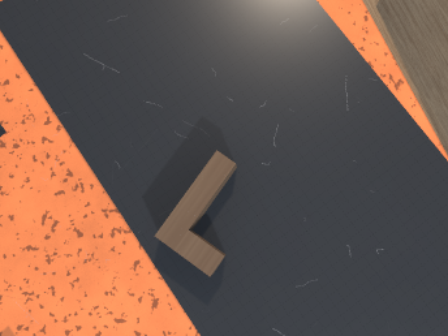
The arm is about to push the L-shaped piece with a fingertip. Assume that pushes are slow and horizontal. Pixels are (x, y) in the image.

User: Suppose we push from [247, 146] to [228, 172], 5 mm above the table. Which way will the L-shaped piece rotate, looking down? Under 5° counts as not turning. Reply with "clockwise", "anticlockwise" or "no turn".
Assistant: no turn
